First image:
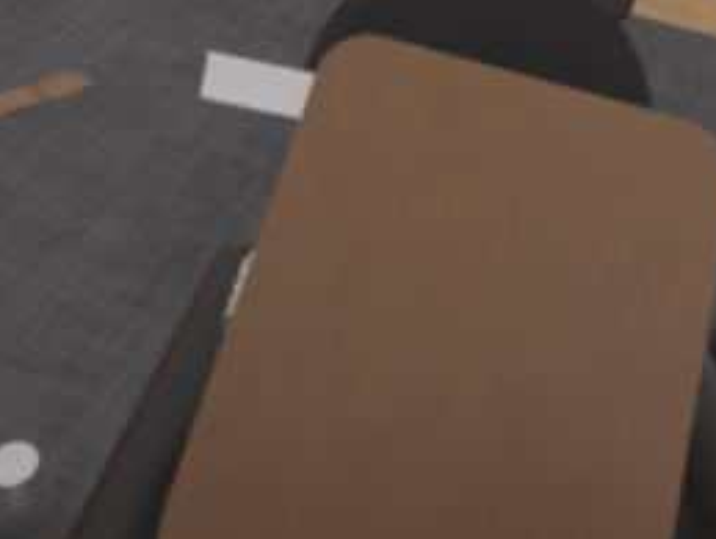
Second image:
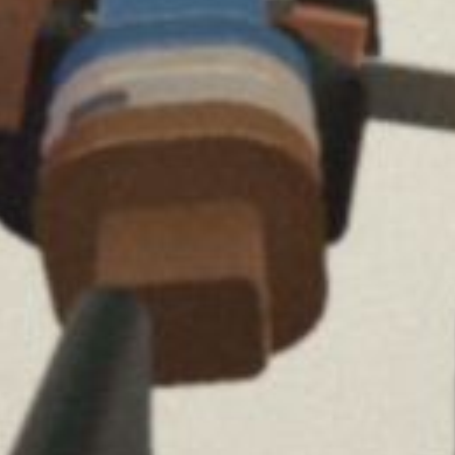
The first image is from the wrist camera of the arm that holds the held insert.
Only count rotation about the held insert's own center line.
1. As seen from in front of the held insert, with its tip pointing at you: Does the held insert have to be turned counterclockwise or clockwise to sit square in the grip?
clockwise
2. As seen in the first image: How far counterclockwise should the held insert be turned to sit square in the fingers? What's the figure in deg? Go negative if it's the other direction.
+16
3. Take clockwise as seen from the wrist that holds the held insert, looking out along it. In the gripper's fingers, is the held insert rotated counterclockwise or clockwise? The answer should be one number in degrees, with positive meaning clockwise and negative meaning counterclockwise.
+16
